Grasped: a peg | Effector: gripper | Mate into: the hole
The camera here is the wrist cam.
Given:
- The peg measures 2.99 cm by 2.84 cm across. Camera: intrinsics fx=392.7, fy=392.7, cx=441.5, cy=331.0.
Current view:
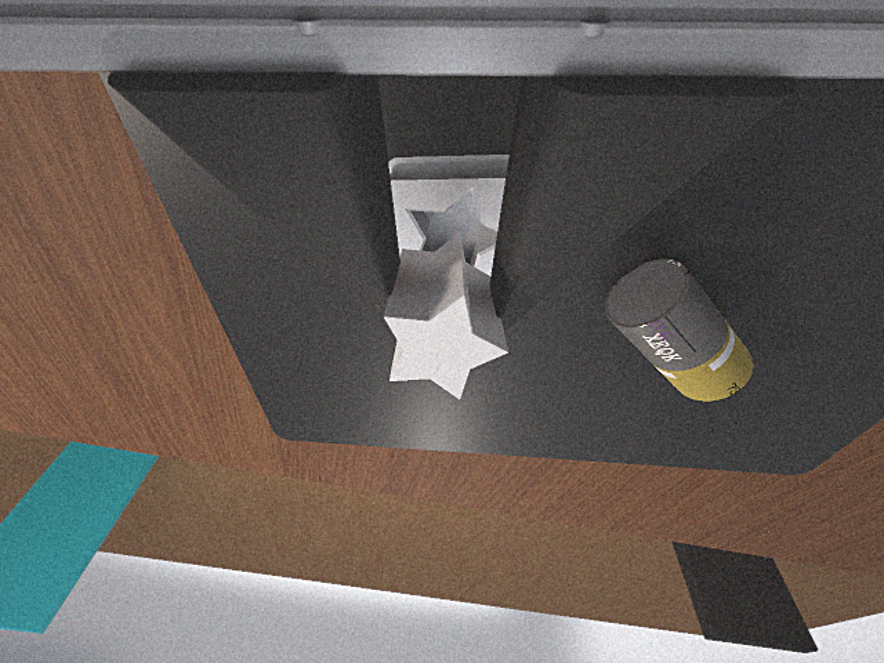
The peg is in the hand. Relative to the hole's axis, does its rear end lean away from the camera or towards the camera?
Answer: Towards
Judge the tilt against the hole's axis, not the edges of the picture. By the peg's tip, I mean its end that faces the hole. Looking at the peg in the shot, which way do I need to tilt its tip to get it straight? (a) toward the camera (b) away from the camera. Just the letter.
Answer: a
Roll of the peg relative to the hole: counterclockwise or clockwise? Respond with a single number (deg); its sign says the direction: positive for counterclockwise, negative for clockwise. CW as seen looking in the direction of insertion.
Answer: -2.8
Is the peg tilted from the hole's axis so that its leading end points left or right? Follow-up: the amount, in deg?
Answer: Left, 2.1°
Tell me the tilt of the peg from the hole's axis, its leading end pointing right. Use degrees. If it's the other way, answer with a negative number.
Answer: -2.1
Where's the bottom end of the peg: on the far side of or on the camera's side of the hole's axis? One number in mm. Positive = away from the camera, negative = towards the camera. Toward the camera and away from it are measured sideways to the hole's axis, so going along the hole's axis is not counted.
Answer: -0.1
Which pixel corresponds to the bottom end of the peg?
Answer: [443, 276]
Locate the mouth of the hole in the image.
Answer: [454, 240]
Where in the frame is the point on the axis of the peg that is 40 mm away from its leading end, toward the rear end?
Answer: [441, 348]
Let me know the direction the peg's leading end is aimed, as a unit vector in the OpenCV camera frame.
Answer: [0.02, -0.54, 0.84]
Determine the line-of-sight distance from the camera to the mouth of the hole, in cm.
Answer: 14.8 cm
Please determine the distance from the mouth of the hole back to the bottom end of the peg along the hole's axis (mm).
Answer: 23.8 mm
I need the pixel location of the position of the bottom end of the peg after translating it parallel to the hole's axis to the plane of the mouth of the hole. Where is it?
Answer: [447, 238]
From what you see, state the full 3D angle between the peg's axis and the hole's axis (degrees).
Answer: 10.4°
